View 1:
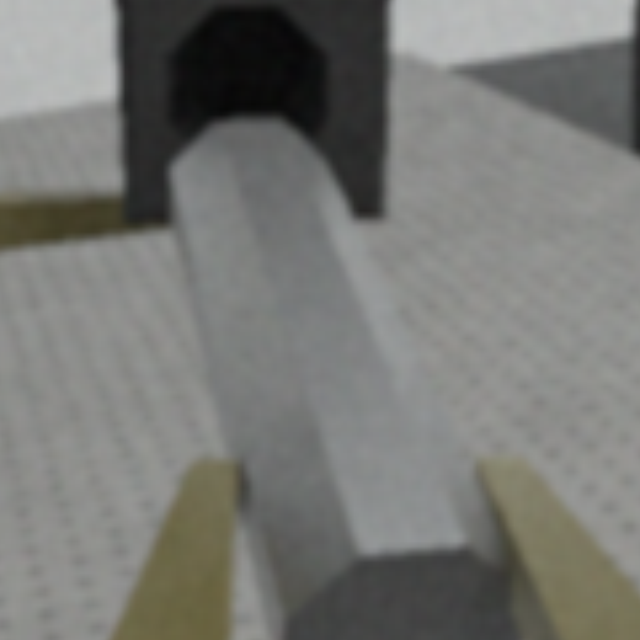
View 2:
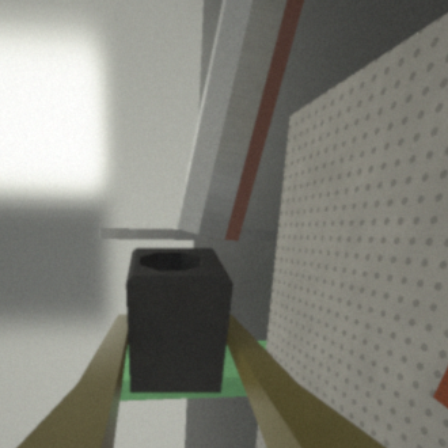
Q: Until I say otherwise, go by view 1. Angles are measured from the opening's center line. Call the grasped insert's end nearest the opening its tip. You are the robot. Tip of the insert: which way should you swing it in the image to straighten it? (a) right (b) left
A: a
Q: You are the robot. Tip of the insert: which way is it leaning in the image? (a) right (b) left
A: b
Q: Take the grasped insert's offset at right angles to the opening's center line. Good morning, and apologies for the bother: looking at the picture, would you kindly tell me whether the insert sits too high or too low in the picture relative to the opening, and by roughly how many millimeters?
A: Too low, by 12.2 mm
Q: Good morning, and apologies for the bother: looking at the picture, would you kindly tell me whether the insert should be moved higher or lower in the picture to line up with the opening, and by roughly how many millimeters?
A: Higher, by 12.2 mm
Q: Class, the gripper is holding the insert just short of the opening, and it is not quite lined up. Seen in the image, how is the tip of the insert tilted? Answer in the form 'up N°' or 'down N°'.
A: up 11°
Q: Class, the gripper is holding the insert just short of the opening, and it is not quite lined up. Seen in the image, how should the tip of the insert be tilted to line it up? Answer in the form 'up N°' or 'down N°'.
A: down 11°
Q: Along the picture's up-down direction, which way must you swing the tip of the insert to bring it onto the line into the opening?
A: Downward
